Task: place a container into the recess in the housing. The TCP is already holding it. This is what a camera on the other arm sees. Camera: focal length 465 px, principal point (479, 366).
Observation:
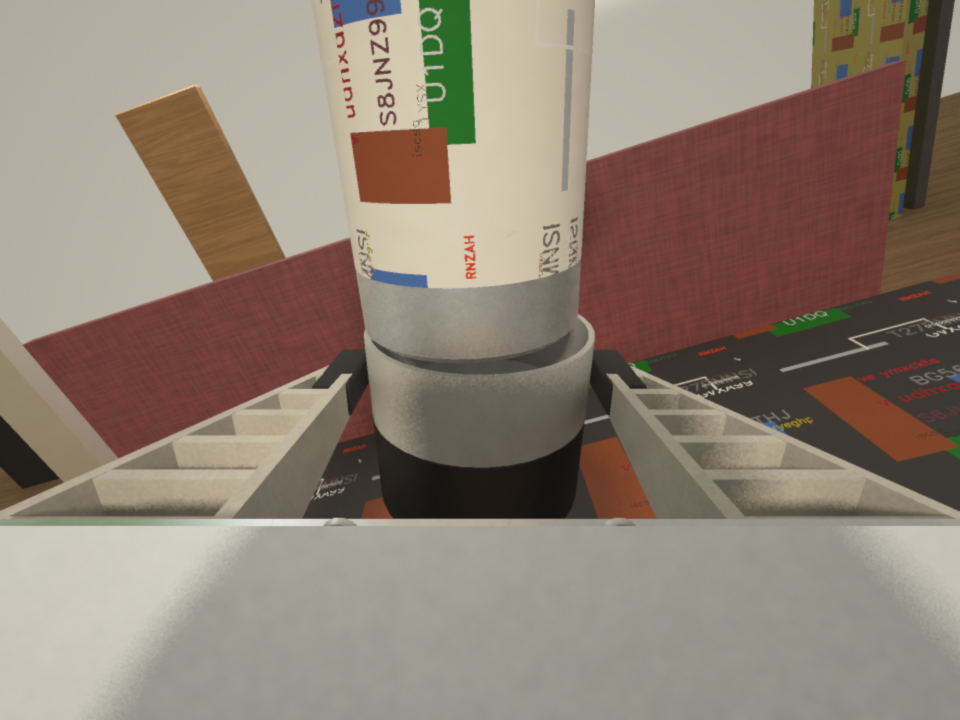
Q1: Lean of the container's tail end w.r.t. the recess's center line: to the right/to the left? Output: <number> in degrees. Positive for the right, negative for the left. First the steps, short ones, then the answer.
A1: Leading end at (471, 320)
50 mm back along its center line: (461, 123)
If it were straight, that would be at (471, 123)
The difference has a component of 9.9 px to the left
At about 4.2 px/mm, that's 9.9 / 4.2 = 2.4 mm
Its tail end leans asin(2.4 / 50) = 3° that way, so its leading end points to the right
Answer: -3

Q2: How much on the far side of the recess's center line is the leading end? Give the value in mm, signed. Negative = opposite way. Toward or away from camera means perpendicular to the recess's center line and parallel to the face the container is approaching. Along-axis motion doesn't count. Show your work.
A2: Leading end at (471, 320), recess at (479, 326)
Gap along the axis ≈ 3.8 mm
Pushed straight in, it lands at (471, 333)
Its miss has a component of 6.7 px nearer to the camera
Scale that way ≈ 1.24 px/mm
Offset = 6.7 / 1.24 = 5.4 mm
Answer: -5.4

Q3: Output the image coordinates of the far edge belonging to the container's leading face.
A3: (472, 291)

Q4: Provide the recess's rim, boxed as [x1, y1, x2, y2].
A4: [370, 294, 587, 374]

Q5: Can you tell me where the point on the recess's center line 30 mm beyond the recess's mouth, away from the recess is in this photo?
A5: (479, 222)

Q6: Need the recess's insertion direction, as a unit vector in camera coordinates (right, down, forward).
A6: [0.00, 0.90, 0.44]

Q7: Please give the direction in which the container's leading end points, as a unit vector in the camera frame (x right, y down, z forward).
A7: [0.04, 0.89, 0.45]
